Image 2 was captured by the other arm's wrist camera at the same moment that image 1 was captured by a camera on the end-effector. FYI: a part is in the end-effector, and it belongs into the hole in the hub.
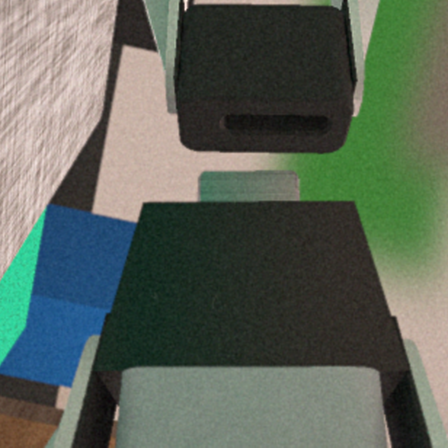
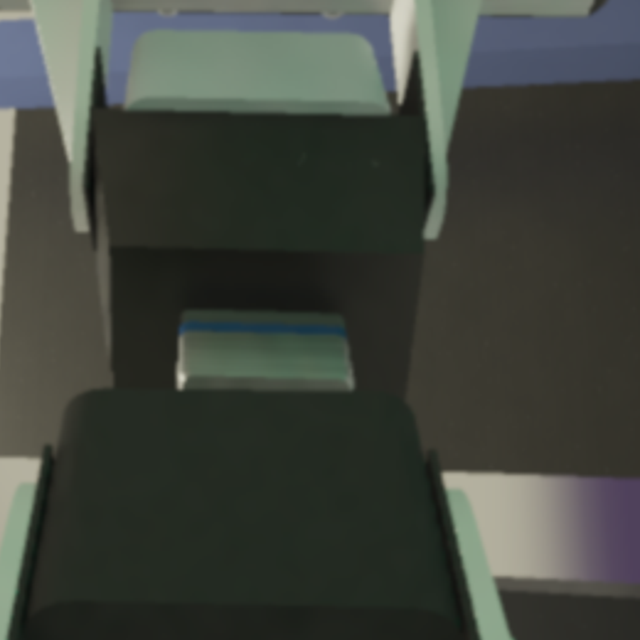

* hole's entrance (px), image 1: x=275, y=125
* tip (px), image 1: x=248, y=175
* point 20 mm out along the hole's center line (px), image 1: x=278, y=199
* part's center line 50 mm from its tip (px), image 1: x=250, y=405
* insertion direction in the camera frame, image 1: [0.01, -0.81, 0.59]
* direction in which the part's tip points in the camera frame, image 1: [0.01, -0.80, 0.59]
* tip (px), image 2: x=265, y=390
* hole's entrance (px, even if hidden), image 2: x=214, y=452
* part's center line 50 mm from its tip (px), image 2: x=253, y=189
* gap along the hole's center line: 13 mm
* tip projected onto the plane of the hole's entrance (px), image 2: x=269, y=464
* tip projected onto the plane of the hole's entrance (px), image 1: x=247, y=129

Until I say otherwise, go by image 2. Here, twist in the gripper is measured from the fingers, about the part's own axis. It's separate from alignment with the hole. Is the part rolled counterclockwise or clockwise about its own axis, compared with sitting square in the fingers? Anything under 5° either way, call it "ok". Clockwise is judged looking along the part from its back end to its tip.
ok

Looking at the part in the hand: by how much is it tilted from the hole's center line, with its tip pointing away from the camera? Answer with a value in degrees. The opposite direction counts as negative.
0.6

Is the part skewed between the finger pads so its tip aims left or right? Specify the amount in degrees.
right, 0.5°

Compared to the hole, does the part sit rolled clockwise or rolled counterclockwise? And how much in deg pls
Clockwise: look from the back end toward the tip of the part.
counterclockwise, 2.0°

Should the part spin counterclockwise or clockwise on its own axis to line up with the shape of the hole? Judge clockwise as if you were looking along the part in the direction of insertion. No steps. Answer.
clockwise

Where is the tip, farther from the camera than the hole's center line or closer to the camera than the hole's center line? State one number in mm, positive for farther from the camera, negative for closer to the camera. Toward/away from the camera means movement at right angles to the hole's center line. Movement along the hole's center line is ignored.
2

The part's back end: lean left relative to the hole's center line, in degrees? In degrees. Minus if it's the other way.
0.3

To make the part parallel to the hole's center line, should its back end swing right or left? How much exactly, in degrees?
right, 0.3°

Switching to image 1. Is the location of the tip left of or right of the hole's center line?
left

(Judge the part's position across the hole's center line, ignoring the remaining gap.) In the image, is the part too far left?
Yes
